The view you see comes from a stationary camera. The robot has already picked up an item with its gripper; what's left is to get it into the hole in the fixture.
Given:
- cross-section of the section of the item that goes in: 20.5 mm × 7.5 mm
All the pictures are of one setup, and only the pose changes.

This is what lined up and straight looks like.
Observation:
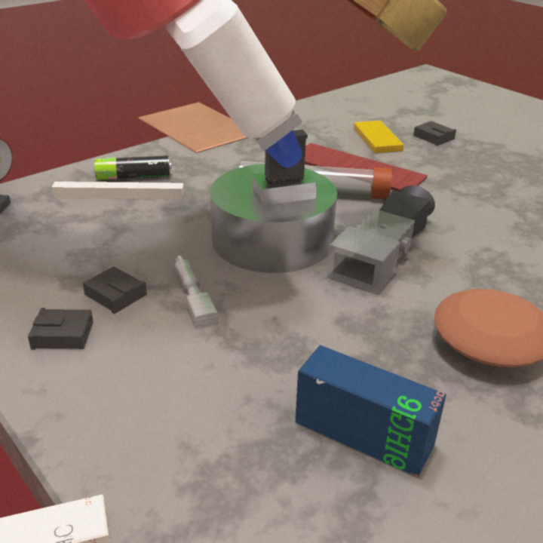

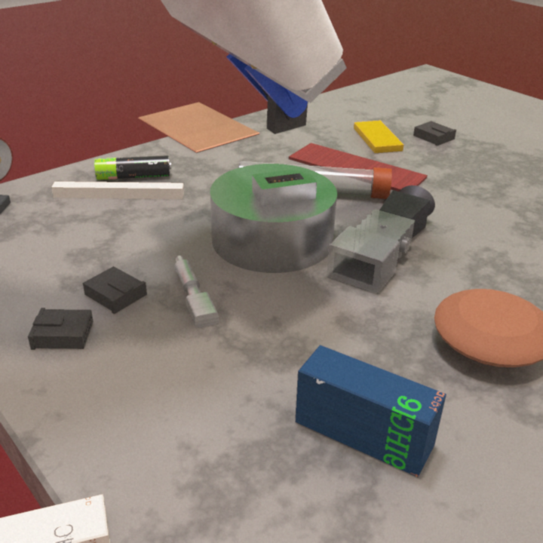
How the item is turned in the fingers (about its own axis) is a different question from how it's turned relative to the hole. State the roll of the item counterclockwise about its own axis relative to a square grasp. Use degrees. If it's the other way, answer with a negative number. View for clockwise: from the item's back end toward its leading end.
0

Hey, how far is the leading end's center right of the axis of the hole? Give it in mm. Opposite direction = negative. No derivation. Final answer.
0.2

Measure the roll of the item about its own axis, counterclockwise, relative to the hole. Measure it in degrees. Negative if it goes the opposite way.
17
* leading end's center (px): (286, 127)
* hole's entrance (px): (284, 178)
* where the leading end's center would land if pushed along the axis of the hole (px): (284, 178)

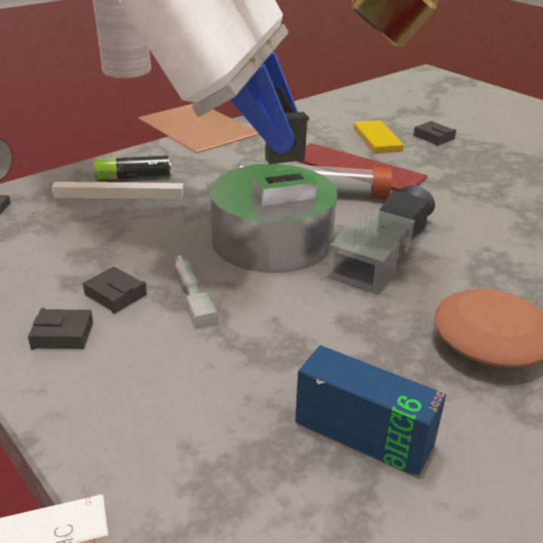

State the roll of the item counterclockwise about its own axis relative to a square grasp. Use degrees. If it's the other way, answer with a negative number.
31

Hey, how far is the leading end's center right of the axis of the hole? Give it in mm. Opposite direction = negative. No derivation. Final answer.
0.0

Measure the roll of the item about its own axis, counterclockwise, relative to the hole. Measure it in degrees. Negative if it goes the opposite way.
0
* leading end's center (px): (284, 159)
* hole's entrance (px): (284, 178)
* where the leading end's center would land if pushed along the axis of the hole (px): (284, 178)

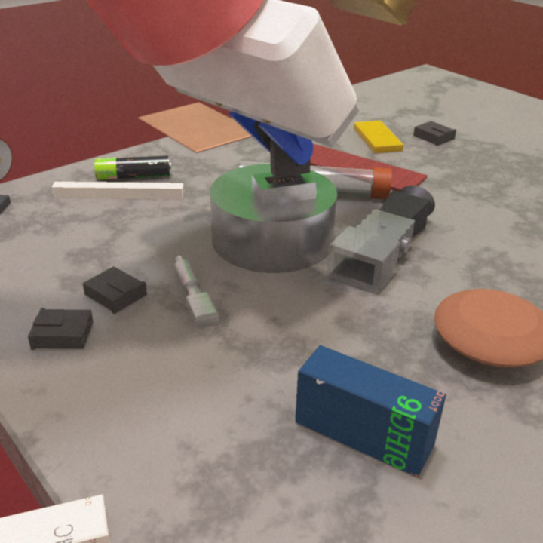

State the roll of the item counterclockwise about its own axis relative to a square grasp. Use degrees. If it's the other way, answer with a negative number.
-29

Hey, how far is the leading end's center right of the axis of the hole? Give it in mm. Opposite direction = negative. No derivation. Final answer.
3.2

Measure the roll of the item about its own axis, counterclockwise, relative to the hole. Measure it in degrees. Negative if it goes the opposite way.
-2
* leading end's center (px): (290, 172)
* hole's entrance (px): (284, 178)
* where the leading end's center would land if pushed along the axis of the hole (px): (290, 177)

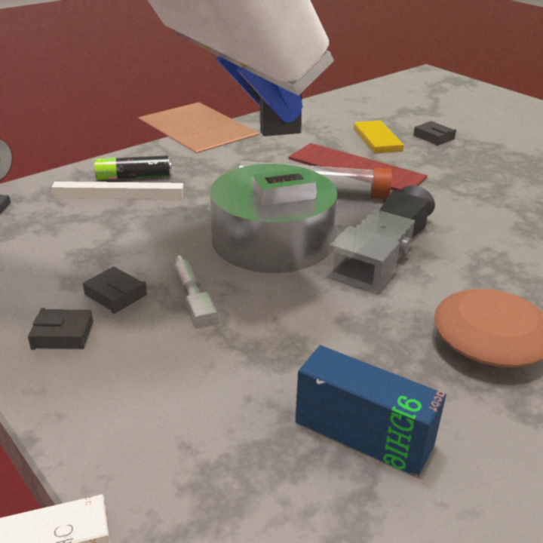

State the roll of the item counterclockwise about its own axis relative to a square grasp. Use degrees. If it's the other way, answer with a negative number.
-20

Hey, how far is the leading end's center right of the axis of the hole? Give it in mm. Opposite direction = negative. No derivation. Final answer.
-2.8

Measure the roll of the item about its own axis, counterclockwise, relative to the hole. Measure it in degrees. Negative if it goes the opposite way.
-4
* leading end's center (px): (280, 132)
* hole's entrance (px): (284, 178)
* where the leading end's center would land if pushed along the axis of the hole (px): (279, 180)
